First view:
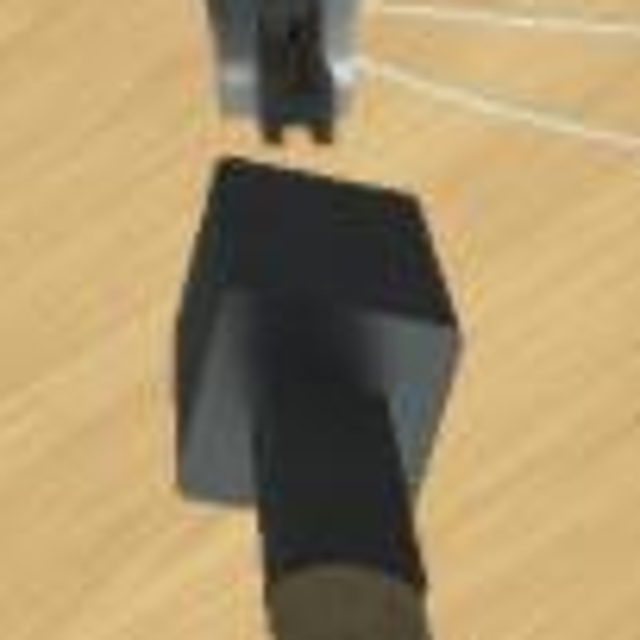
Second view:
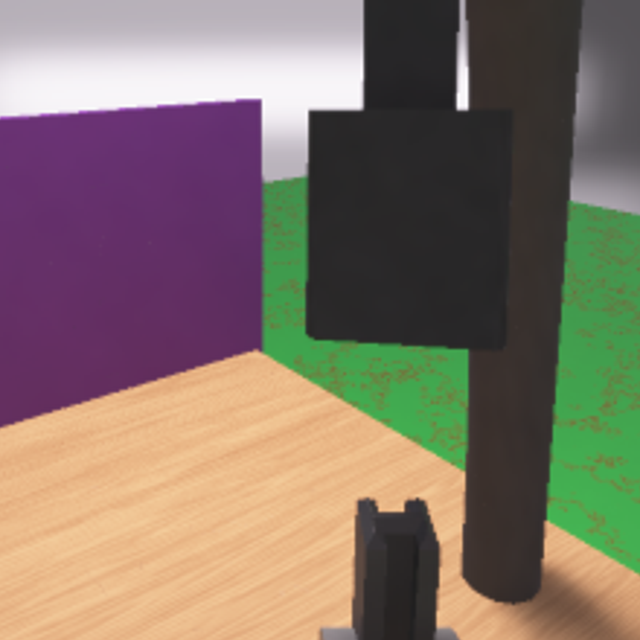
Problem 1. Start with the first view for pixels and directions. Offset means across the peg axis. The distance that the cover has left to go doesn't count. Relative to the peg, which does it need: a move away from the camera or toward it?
toward
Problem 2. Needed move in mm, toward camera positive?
8.6 mm
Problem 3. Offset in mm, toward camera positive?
-8.6 mm
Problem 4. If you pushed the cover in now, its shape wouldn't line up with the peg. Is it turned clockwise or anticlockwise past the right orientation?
It's turned clockwise past it.
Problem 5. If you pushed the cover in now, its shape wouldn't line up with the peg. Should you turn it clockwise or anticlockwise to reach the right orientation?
Turn it anticlockwise.
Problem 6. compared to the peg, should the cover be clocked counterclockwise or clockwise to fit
counterclockwise
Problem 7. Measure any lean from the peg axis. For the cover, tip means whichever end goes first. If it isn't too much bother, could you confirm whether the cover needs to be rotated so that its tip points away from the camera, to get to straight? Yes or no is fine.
Yes
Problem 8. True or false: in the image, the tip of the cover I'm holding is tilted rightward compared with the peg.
True
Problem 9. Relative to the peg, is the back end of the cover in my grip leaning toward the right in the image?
No
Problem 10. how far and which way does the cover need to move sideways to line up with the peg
4.7 mm right
